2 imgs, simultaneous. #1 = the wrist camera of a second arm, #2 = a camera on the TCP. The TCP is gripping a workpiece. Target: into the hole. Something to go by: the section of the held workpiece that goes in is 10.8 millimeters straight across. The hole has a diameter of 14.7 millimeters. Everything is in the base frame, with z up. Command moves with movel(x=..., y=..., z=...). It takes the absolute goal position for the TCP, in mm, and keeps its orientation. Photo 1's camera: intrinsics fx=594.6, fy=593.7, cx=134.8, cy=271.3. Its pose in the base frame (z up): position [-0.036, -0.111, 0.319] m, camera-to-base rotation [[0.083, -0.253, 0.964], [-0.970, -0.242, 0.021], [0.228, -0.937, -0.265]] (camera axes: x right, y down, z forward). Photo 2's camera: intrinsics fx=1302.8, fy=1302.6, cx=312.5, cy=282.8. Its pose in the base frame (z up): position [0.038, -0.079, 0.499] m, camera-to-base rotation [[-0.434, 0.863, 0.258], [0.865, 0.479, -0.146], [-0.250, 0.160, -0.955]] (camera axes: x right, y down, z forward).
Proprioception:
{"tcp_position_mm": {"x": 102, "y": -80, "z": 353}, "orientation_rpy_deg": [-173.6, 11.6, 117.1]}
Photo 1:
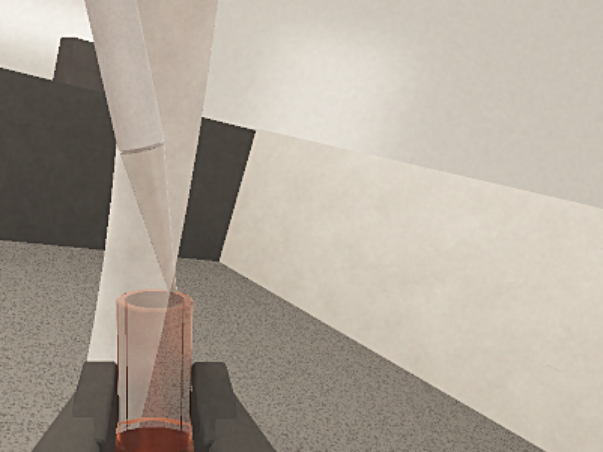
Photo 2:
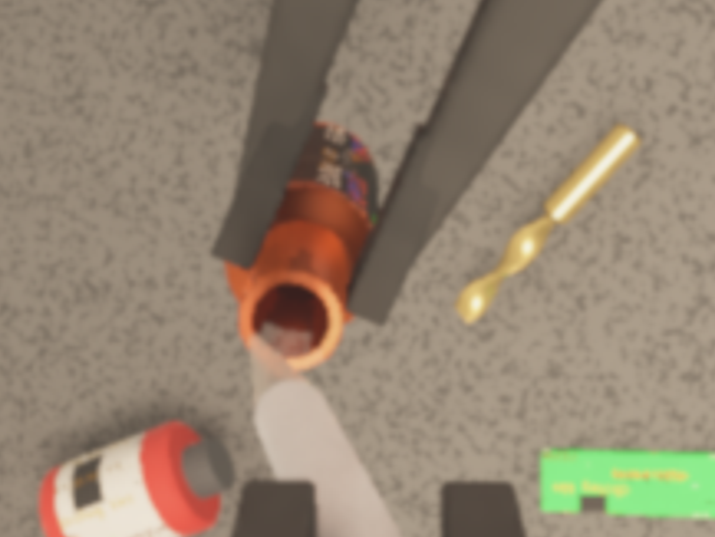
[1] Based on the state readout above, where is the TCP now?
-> {"x": 102, "y": -80, "z": 353}
